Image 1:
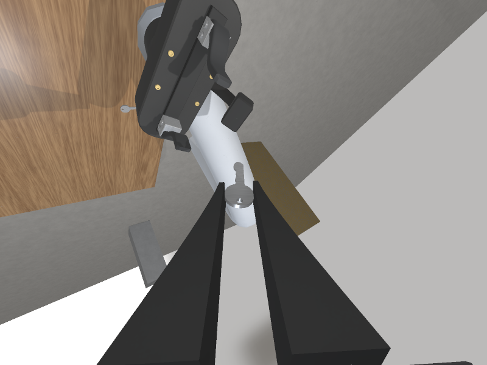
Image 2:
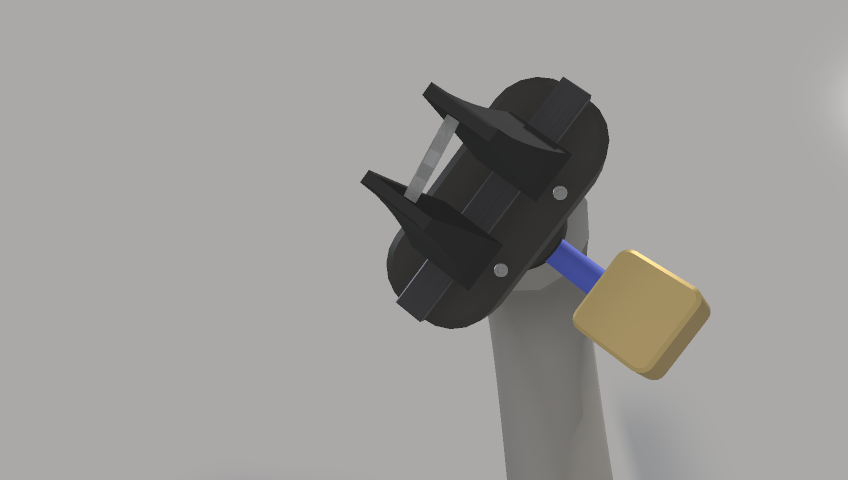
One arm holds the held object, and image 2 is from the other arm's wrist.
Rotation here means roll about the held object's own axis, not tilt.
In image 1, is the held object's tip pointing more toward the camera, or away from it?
away
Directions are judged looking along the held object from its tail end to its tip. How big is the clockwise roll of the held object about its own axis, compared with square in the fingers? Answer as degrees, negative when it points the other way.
+8
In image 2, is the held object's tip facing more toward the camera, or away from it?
toward
